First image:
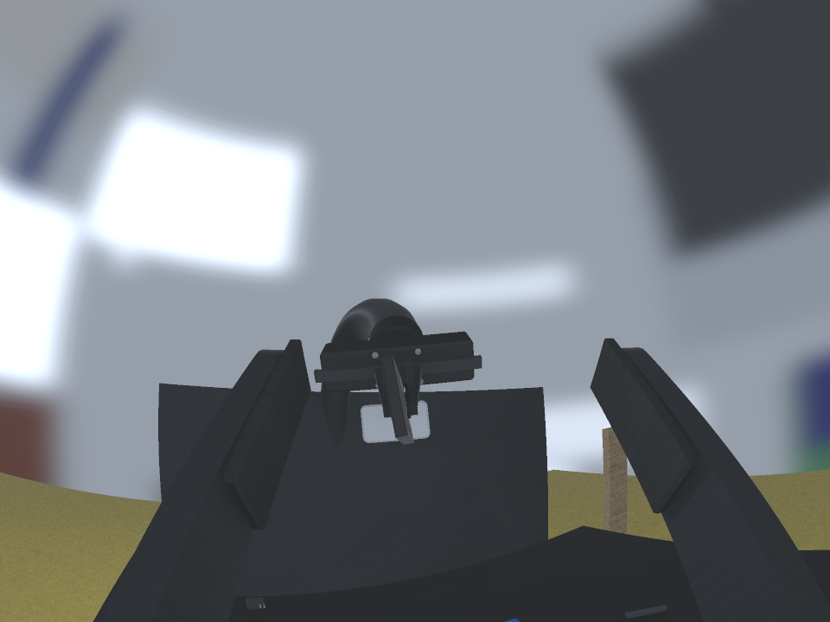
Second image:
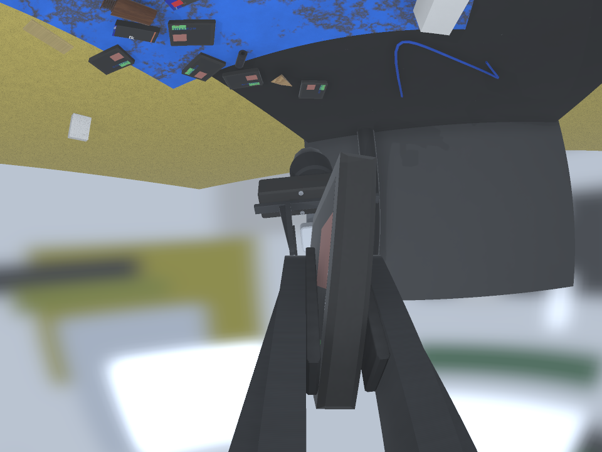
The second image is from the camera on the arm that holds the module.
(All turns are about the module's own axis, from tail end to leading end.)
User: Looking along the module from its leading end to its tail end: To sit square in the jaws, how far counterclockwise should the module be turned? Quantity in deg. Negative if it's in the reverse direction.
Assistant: -6

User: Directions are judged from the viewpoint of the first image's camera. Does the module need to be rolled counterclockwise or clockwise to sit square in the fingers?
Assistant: clockwise

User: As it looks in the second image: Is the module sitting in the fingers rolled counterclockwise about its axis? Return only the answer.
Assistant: no
